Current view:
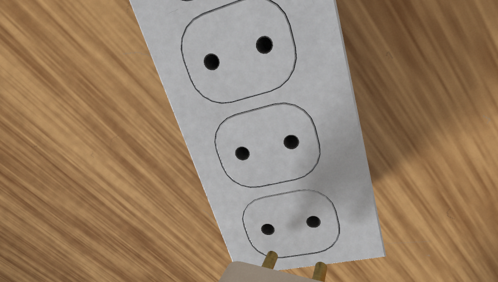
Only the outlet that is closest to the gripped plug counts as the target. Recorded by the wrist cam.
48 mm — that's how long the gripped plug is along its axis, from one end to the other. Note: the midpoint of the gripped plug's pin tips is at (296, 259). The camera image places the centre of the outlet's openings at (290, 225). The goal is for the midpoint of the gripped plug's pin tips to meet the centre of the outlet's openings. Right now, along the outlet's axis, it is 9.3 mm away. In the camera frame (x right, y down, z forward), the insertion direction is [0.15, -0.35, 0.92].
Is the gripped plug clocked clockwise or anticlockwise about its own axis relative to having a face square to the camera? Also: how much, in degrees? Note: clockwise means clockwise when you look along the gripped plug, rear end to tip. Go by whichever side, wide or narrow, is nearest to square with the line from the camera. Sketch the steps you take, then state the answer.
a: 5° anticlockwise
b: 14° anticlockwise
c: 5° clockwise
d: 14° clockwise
Across its tip, its midline runs from (268, 253) to (327, 266)
Square to the camera, that would run from (268, 248) to (326, 272)
So it's rolled about 14° anticlockwise
Answer: b
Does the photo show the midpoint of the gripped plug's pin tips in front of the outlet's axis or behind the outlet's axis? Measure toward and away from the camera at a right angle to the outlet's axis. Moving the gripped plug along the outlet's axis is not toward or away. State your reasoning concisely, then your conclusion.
Tip at (296, 259), outlet at (290, 225)
Gap along the axis ≈ 9.3 mm
Pushed straight in, it lands at (296, 244)
Its miss has a component of 17.8 px away from the viewer
Scale that way ≈ 2.01 px/mm
Offset = 17.8 / 2.01 = 8.9 mm
Answer: behind
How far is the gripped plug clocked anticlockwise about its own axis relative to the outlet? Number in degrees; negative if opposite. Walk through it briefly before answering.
Across its tip, its midline runs from (268, 253) to (327, 266)
Matched to the outlet, that would run from (269, 259) to (326, 260)
So it's rolled about 15° clockwise
Answer: -15
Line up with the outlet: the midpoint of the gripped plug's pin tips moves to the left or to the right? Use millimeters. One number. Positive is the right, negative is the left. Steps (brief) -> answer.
Tip at (296, 259), outlet at (290, 225)
Gap along the axis ≈ 9.3 mm
Pushed straight in, it lands at (296, 244)
Its miss has a component of 6.8 px to the right
Scale that way ≈ 2.46 px/mm
Offset = 6.8 / 2.46 = 2.8 mm
Answer: -2.8
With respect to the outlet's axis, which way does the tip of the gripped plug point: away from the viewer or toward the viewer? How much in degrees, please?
0°
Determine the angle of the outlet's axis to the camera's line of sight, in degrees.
36°
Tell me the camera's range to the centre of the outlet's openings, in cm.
12.6 cm
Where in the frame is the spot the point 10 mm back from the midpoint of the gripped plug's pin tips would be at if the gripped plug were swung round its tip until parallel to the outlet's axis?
(296, 279)
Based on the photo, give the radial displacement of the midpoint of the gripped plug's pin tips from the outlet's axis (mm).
9.3 mm
